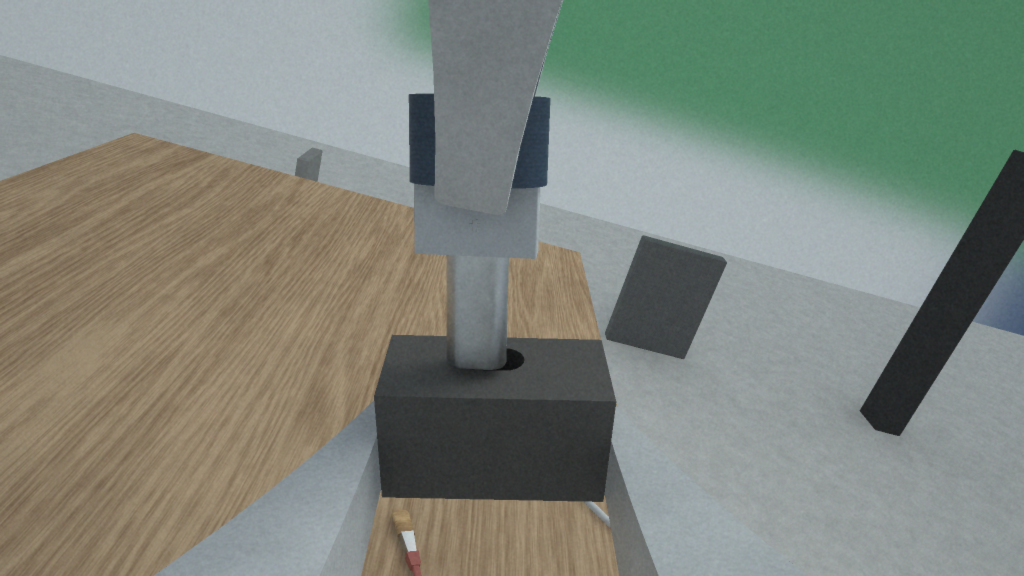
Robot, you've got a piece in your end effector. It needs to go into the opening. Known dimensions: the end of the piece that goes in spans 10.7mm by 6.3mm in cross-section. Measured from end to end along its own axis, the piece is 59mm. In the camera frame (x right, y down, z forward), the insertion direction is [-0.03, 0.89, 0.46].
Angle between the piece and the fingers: 16°
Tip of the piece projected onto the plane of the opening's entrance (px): [476, 367]
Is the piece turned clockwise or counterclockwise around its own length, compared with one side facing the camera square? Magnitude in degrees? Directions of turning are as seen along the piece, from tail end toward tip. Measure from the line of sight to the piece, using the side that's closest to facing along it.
Clockwise, 8°
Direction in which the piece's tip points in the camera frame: [-0.02, 0.97, 0.24]
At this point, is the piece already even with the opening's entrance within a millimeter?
Yes
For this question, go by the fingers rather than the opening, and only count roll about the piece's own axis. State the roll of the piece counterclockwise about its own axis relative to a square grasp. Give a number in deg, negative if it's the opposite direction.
0
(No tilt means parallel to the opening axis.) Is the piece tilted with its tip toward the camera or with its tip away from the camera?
It's tilted 13° with its tip toward the camera.
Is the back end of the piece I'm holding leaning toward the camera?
No.
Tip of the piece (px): [476, 363]
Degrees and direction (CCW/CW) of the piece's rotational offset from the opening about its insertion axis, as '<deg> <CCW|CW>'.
6 CW
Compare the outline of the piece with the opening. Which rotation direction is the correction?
Counterclockwise
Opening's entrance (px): [492, 358]
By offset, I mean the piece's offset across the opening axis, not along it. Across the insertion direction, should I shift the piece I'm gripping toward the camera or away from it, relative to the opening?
I should shift it away from the camera.
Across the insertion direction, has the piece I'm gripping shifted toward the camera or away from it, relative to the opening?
It has shifted toward the camera.
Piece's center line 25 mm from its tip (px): [478, 223]
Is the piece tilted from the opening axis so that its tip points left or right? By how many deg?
0°
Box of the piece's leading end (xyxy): [447, 356, 504, 369]
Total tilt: 13°
